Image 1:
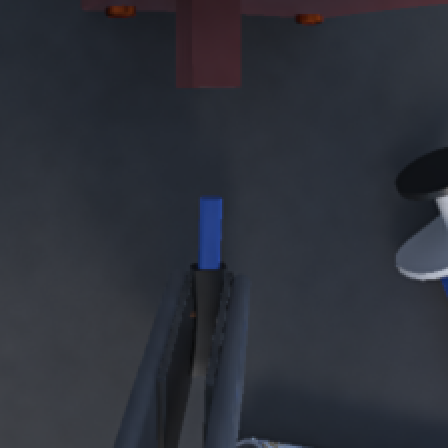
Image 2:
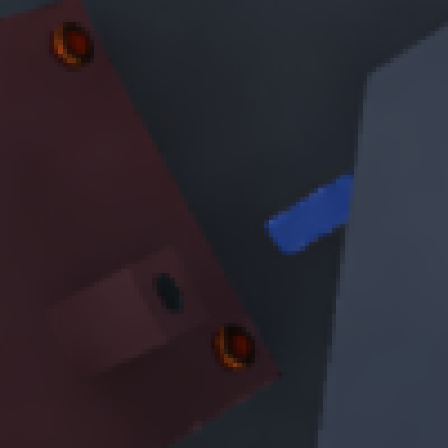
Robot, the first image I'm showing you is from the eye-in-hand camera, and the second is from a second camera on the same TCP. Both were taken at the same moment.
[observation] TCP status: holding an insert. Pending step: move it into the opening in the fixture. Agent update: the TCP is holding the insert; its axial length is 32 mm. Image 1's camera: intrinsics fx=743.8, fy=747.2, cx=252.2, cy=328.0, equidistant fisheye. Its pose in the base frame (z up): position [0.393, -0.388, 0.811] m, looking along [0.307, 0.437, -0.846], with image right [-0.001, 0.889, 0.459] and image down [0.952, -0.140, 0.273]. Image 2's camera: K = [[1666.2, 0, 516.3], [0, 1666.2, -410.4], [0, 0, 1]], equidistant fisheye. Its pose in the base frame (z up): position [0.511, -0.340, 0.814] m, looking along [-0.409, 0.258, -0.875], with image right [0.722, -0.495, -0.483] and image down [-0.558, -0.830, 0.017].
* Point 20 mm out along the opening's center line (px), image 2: (307, 222)
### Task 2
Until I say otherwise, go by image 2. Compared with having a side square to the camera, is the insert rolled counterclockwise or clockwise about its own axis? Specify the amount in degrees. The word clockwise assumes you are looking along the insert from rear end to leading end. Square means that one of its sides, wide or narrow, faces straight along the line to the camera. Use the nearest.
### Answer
Unclear from this view: probably between 20° clockwise and 19° counterclockwise. I'd look again from closer, or from another side.
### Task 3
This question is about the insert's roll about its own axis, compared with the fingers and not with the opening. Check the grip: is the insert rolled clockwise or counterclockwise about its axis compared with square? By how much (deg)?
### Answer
Unclear from this view: probably between 42° clockwise and 3° clockwise. I'd look again from closer, or from another side.
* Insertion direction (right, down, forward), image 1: [0.00, -0.95, -0.31]
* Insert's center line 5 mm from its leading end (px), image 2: (322, 212)
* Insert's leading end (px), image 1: (211, 197)
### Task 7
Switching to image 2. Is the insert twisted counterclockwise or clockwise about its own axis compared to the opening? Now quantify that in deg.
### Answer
Can't tell exactly from this view: somewhere between 3° counterclockwise and 42° counterclockwise. A closer look or another angle would help.
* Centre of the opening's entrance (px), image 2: (169, 293)
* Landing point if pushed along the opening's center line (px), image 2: (163, 296)
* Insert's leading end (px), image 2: (279, 237)
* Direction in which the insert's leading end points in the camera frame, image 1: [0.06, -0.86, -0.51]
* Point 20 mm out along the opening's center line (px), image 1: (209, 215)
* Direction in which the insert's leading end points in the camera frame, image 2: [-0.79, 0.59, 0.18]
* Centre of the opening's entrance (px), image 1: (208, 88)
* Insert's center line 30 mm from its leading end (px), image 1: (205, 359)
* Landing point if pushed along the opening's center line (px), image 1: (210, 87)
